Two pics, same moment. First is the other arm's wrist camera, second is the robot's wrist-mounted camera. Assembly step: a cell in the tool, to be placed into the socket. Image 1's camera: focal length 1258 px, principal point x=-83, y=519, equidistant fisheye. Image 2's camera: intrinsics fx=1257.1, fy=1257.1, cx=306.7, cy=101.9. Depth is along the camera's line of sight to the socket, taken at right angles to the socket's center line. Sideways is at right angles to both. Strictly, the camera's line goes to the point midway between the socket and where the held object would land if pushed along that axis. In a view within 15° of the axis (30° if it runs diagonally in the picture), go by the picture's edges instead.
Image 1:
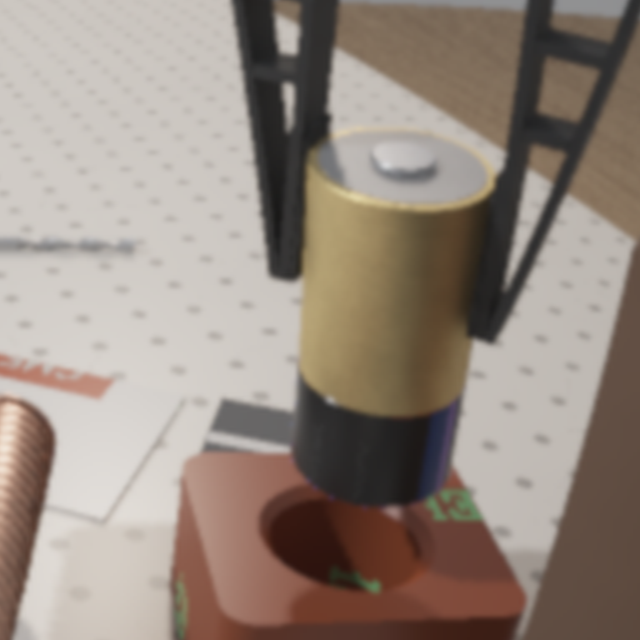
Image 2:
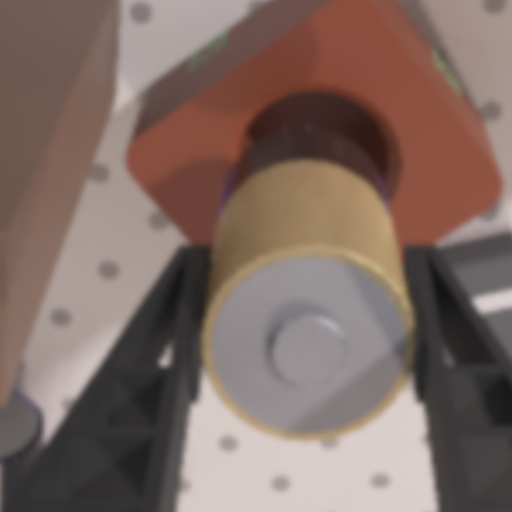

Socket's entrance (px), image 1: x=347, y=533
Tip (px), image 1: x=371, y=455
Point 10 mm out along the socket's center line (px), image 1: x=357, y=483
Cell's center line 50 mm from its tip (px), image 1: x=403, y=163
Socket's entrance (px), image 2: x=313, y=166
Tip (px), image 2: x=303, y=204
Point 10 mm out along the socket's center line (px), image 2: x=313, y=192
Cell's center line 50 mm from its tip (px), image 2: x=308, y=347
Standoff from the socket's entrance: 16 mm
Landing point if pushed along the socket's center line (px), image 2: x=303, y=159
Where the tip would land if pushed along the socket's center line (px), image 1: x=354, y=540

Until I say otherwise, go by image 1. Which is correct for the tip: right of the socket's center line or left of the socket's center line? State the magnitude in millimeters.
Right, 1 mm

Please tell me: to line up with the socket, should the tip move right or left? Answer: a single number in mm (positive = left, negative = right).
1

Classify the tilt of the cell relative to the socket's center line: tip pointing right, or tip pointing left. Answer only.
Right

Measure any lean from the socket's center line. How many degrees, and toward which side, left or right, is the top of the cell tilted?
3 degrees, left

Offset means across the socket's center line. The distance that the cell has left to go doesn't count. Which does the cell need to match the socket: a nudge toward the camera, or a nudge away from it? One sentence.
It needs a nudge away from the camera.

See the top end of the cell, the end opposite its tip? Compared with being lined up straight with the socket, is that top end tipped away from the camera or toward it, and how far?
Toward the camera, 7 degrees.

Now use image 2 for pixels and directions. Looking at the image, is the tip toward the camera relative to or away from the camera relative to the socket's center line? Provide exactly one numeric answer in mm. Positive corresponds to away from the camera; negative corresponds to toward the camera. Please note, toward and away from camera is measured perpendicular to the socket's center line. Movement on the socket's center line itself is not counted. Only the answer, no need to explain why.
-1
